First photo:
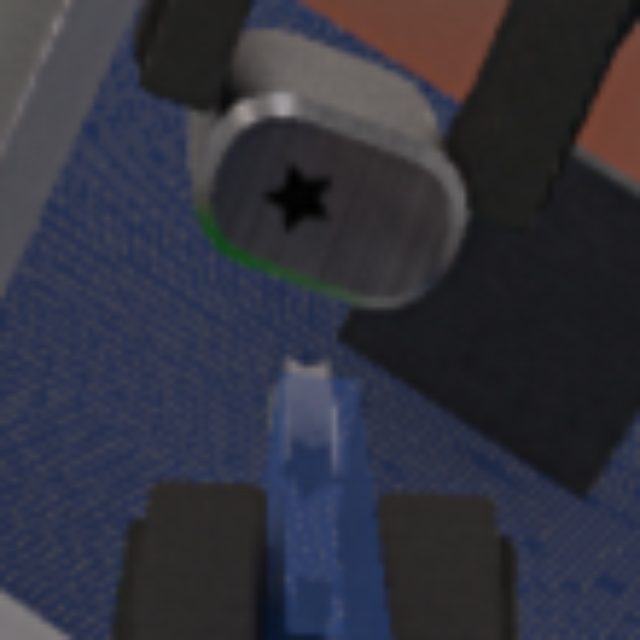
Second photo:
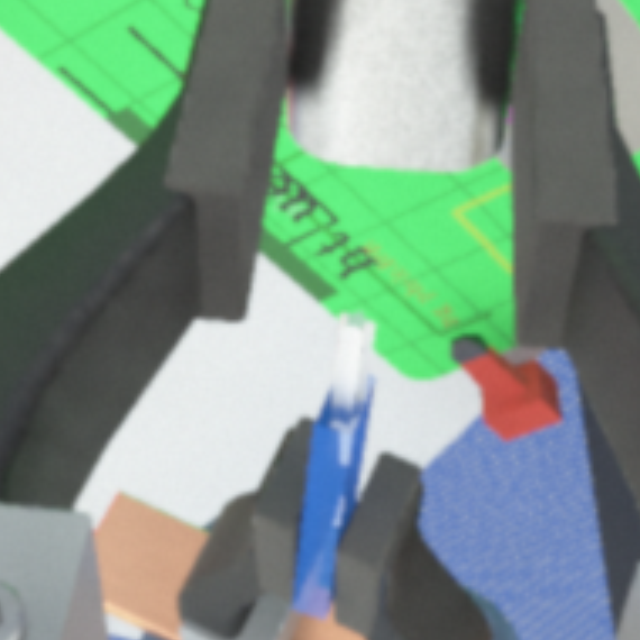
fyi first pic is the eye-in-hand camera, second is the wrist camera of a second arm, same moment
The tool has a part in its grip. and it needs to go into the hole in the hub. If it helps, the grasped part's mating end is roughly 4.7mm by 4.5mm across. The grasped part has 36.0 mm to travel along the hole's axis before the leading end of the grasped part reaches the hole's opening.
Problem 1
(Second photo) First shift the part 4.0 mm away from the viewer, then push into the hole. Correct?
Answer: Not yet. That move goes the wrong way. Tilt the part's rear end 3 deg to the right, pivoting on its tip. Twist it 13 deg clockwise, as seen from its rear end. Shift the part 4.0 mm toward the viewer. Then push it straight in.

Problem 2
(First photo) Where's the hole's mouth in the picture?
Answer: (300, 198)

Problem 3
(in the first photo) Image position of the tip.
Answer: (304, 383)

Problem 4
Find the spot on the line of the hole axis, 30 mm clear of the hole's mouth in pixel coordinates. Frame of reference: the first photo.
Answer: (322, 309)

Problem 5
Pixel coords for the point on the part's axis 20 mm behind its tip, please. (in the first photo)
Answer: (309, 476)

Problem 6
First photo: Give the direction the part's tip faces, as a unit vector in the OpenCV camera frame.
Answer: [-0.03, -0.39, 0.92]

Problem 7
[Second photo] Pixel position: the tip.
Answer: (356, 320)

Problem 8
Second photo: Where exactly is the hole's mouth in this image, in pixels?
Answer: (370, 127)

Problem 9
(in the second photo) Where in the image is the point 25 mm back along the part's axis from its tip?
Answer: (339, 444)

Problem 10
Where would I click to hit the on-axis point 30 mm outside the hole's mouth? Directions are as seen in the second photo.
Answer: (358, 312)

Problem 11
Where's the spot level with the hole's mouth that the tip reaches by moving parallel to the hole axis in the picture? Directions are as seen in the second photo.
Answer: (370, 104)

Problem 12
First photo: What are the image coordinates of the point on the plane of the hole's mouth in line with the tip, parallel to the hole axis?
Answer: (280, 239)

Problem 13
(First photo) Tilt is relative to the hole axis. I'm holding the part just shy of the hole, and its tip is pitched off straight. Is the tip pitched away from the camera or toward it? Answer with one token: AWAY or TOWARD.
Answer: AWAY

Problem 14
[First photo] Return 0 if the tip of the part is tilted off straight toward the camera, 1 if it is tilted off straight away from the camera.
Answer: 1
